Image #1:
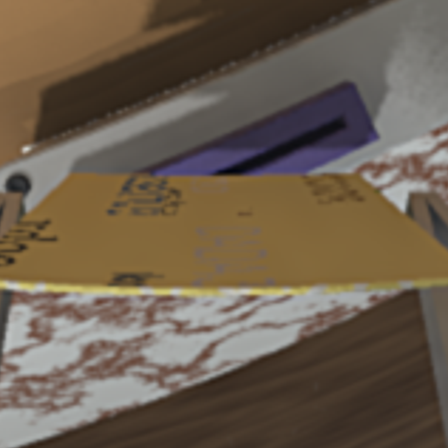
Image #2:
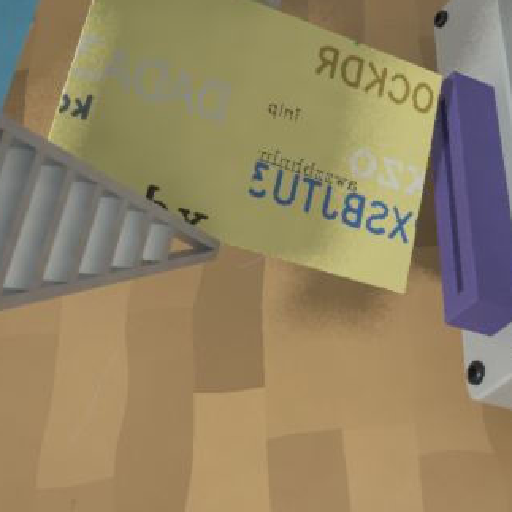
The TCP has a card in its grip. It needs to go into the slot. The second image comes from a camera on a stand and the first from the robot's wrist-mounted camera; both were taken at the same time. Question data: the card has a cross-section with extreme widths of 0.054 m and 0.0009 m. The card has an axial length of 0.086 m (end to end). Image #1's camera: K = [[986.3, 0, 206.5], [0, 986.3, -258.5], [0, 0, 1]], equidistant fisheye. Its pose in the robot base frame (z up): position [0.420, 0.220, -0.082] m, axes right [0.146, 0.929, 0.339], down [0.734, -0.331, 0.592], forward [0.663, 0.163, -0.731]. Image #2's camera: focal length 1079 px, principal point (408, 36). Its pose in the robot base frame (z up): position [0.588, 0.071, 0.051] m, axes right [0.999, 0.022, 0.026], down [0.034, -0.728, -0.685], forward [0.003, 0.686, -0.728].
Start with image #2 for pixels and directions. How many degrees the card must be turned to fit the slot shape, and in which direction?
24° counterclockwise

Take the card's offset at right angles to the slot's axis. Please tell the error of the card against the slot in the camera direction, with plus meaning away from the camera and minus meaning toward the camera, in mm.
+1 mm

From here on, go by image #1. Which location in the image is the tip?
(214, 177)

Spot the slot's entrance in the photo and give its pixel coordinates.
(213, 180)

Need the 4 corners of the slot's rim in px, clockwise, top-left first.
(79, 226), (342, 116), (347, 127), (84, 238)

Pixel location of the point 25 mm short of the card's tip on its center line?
(215, 198)

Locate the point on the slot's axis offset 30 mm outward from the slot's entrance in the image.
(214, 205)

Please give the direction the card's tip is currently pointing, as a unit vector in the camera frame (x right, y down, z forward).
[0.00, 0.29, 0.96]

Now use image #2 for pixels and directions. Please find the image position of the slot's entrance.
(448, 187)

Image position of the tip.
(423, 180)

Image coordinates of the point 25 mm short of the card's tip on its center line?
(332, 149)

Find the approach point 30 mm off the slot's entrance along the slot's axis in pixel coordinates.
(340, 150)

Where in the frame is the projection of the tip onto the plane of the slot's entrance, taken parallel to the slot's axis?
(445, 188)

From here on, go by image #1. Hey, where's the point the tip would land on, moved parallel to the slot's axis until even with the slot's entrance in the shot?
(214, 173)

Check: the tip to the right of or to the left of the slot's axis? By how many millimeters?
0 mm
